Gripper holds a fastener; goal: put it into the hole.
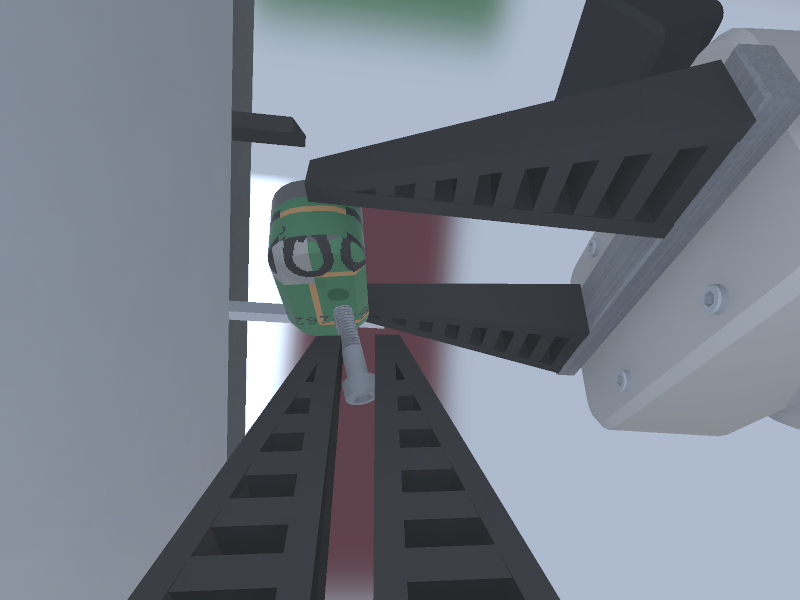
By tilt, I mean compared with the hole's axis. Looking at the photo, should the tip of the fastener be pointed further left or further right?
It should be pointed further right.
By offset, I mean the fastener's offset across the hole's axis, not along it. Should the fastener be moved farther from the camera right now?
No
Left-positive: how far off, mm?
-1 mm
